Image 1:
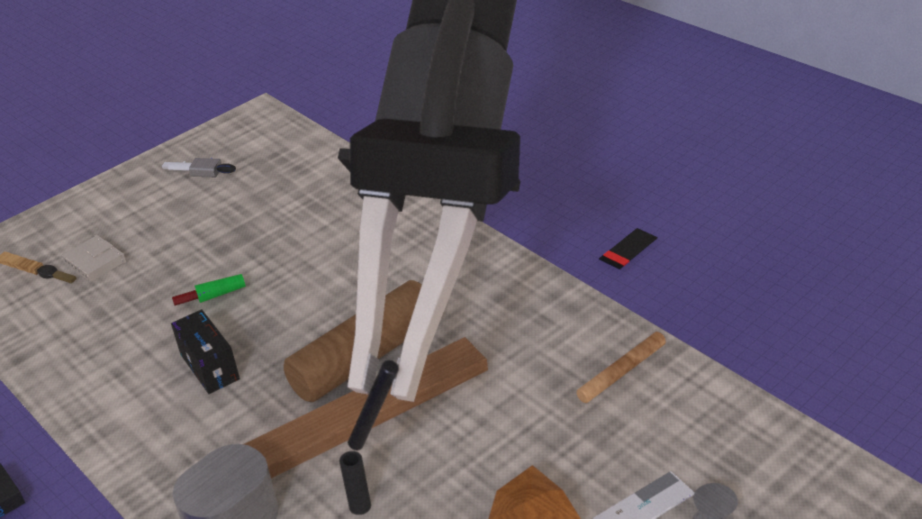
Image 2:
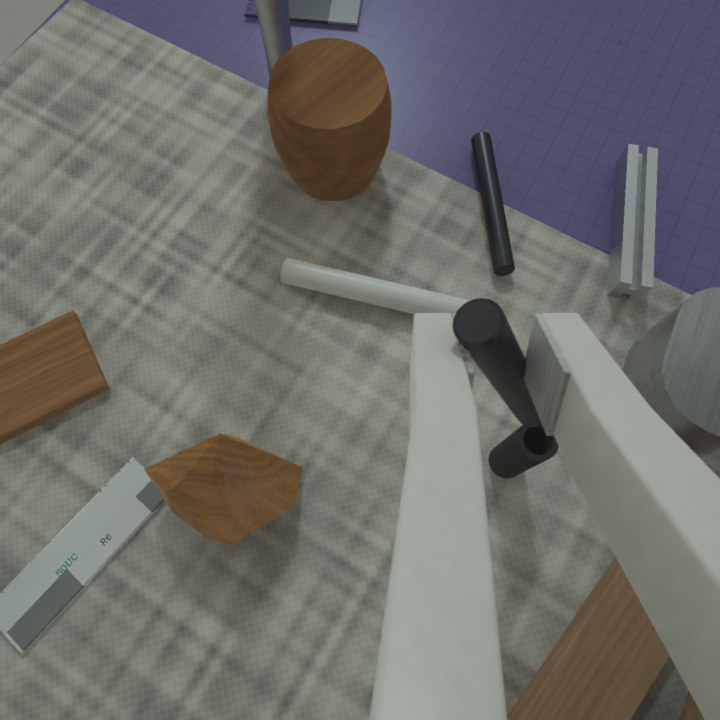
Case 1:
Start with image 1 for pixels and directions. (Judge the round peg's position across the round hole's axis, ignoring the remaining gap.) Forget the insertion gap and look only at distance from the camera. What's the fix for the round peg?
Move it away from the camera.
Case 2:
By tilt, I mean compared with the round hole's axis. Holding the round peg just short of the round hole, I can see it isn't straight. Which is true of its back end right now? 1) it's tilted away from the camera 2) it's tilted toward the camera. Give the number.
2
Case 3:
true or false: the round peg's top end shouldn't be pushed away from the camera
false
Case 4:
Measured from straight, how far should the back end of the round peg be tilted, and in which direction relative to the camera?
11.7°, away from the camera
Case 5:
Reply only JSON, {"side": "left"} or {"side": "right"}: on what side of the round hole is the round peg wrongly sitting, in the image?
{"side": "right"}
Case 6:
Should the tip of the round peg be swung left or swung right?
It should be swung right.
